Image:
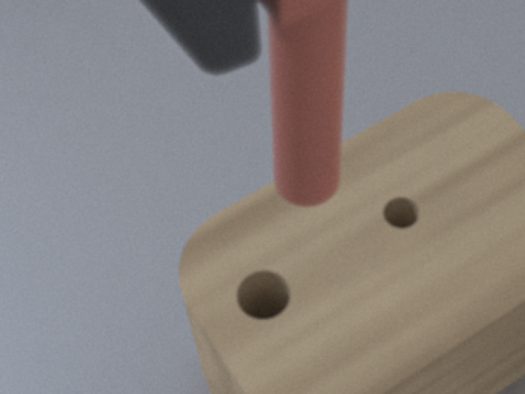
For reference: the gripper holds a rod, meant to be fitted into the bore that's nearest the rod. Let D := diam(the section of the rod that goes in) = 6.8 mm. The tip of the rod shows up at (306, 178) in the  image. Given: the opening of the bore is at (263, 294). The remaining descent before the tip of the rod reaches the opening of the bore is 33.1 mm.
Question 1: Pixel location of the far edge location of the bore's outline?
(261, 270)
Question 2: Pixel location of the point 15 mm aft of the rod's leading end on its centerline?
(307, 87)
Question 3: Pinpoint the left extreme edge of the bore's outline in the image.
(236, 297)
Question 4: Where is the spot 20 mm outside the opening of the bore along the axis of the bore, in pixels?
(252, 215)
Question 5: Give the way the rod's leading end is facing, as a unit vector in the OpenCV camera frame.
[0.00, 0.60, 0.80]
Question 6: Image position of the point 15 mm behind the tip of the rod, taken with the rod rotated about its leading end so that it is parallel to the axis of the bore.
(301, 91)
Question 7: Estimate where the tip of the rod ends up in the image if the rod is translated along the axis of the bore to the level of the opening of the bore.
(314, 318)
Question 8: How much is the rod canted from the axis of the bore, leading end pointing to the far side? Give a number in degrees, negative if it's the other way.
-1
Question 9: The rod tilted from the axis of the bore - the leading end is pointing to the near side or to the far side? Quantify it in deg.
1° to the near side
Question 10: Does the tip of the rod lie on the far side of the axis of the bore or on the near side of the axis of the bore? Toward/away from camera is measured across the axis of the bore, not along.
near side
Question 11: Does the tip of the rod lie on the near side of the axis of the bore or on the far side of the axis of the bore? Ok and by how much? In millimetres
4.0 mm to the near side
